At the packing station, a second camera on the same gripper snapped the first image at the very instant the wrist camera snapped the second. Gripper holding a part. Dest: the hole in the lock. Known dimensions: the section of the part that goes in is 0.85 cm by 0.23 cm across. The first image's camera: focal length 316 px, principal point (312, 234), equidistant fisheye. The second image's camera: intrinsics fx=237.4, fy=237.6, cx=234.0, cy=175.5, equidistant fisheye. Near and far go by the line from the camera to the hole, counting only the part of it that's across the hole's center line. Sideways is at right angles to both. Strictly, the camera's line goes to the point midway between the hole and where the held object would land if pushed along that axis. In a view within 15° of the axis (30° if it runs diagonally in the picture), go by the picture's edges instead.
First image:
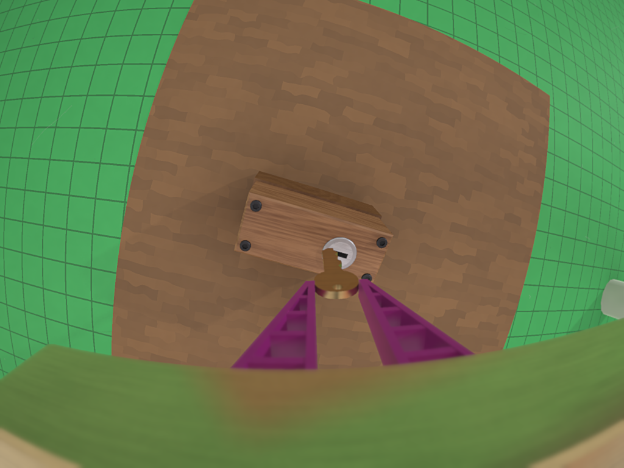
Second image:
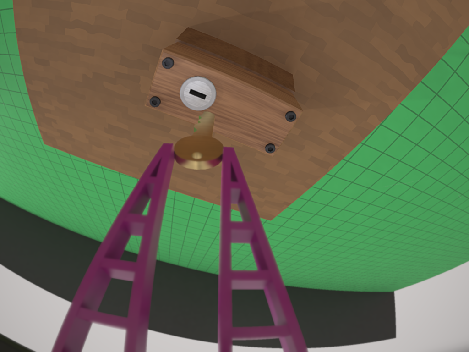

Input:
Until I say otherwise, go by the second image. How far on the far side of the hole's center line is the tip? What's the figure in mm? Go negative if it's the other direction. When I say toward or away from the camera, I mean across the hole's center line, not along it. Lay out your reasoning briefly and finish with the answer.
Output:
The second image: tip at (206, 113), hole at (197, 94)
The first image: tip at (330, 250), hole at (339, 254)
Let g be the gap along the axis, d the offset away from the second image's camera, and s the offset to the right in the second image
s ≈ 7.7 mm
In the second image it looks 6.9 mm out along the axis: 0.35 g + 0.93 d - 0.08 s = 6.9
In the first image it looks -3.5 mm out along the axis: 0.42 g - 0.75 d - 0.51 s = -3.5
Solving: g = 9.2 mm, d = 4.6 mm
Answer: 4.6
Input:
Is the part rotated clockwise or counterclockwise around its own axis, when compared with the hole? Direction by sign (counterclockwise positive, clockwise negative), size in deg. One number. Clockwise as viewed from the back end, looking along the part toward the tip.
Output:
19
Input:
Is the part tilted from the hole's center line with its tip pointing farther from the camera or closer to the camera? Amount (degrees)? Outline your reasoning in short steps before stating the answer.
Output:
If it were straight, the part would be seen about 24° from end-on
It's seen about 24° from end-on
Its back end leans 24 - 24 = 0°
Answer: 0°
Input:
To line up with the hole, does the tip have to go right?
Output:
no
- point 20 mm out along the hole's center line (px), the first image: (345, 270)
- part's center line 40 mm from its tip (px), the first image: (337, 290)
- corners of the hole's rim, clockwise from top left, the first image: (332, 249), (348, 254), (346, 258), (330, 254)
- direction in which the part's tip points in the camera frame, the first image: [-0.02, -0.35, 0.94]
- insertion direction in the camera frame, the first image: [-0.05, -0.34, 0.94]
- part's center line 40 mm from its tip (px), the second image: (197, 159)
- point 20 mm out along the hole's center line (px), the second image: (190, 108)
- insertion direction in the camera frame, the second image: [0.02, -0.62, 0.78]
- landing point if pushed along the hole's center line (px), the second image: (208, 106)
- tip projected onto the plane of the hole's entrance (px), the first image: (328, 243)
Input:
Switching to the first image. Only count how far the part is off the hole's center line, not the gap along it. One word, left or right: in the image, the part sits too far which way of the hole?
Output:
left
